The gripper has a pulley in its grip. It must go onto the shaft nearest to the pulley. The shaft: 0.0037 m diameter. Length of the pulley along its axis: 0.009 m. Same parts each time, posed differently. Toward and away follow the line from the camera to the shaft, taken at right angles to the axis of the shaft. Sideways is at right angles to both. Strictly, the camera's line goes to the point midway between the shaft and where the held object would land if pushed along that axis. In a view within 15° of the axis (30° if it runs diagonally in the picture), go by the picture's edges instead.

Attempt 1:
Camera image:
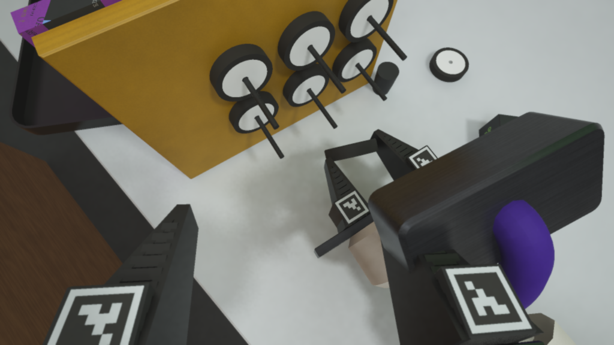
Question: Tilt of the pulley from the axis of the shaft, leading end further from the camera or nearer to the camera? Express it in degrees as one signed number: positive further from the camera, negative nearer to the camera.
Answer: -15
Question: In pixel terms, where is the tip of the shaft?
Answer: (335, 127)
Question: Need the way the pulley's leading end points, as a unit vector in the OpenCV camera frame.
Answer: [-0.22, -0.97, -0.05]

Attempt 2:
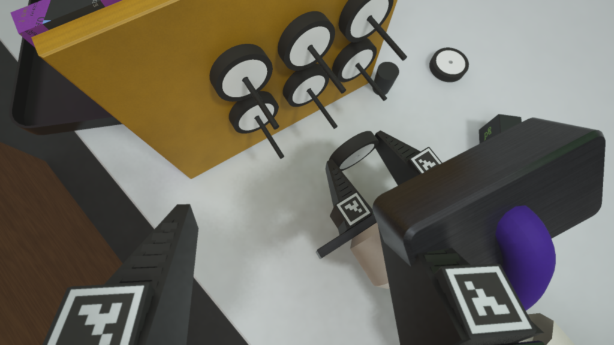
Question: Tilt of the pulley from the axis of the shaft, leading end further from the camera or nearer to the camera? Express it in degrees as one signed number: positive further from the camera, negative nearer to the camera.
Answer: 0
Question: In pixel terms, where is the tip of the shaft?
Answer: (335, 127)
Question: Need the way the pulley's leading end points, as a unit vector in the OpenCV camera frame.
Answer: [-0.53, -0.81, 0.27]

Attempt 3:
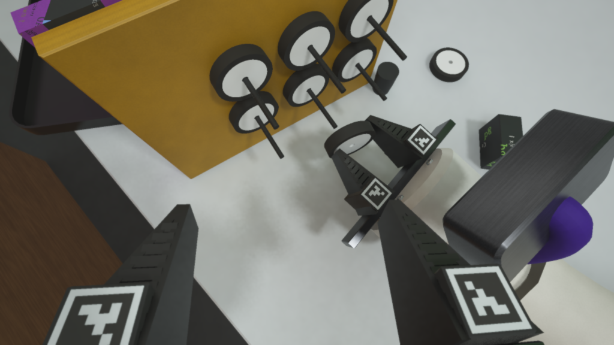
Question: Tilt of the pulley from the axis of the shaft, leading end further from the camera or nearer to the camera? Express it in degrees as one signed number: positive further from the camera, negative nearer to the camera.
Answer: 3
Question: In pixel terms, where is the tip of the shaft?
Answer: (335, 127)
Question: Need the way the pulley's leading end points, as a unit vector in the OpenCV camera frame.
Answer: [-0.39, -0.87, 0.29]
